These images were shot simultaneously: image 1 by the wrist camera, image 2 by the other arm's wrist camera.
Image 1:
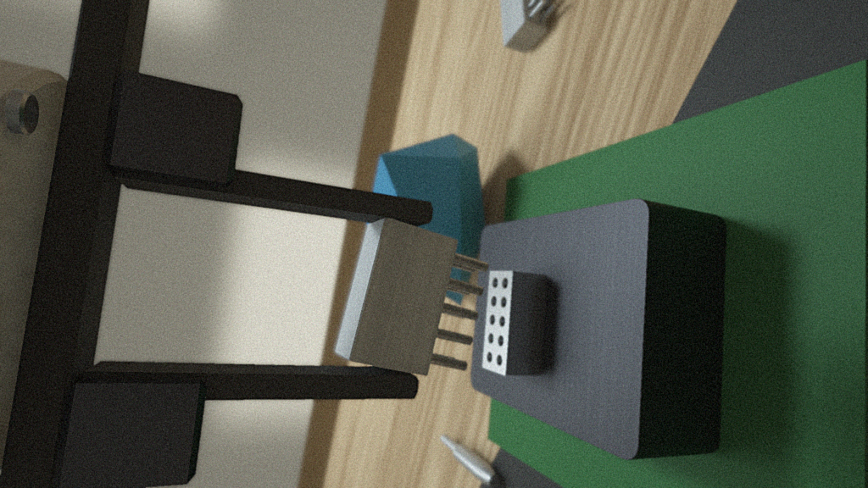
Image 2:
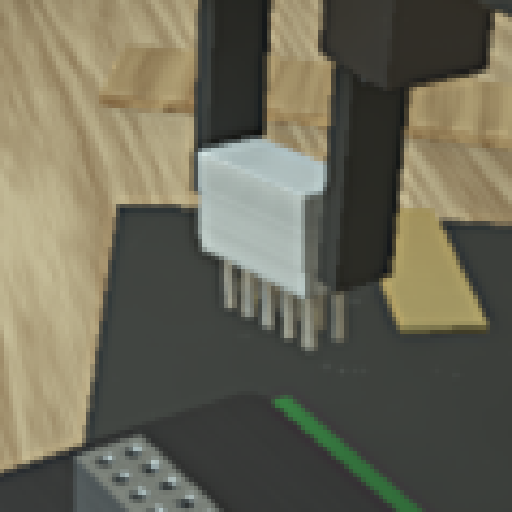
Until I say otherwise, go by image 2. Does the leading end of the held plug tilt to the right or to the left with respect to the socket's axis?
Right

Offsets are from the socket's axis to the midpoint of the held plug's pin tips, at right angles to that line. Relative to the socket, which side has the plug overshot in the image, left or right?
Right

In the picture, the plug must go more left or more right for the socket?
More left

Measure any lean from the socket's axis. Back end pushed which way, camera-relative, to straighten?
Toward the camera.

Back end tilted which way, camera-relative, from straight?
Away from the camera.

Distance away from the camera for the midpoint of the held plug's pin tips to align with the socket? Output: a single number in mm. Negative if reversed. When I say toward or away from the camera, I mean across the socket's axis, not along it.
-14.8

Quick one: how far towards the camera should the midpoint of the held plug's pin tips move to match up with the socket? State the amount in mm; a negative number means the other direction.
14.8
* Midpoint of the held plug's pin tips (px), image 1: [469, 315]
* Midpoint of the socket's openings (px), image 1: [497, 320]
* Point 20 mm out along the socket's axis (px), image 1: [429, 316]
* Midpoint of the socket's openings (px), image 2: [152, 490]
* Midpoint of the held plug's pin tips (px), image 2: [284, 321]
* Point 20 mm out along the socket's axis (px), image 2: [154, 375]
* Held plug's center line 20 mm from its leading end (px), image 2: [281, 193]
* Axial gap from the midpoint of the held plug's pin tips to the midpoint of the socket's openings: 21.1 mm
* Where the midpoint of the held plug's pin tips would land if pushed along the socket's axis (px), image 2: [276, 439]
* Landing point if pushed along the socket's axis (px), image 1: [552, 320]
